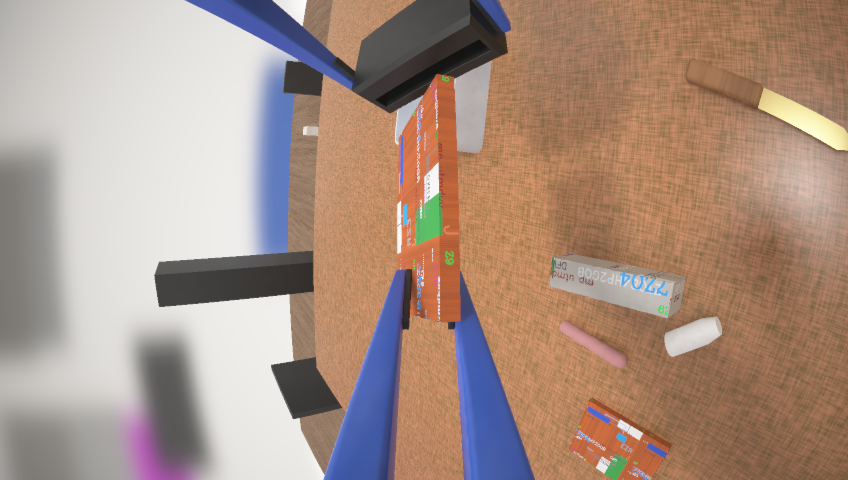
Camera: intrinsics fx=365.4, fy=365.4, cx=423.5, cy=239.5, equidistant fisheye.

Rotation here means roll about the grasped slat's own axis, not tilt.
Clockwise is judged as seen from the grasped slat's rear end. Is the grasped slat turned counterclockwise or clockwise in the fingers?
Clockwise
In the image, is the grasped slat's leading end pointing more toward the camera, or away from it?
Away
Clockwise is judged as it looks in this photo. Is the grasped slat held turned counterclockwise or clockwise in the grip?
Clockwise
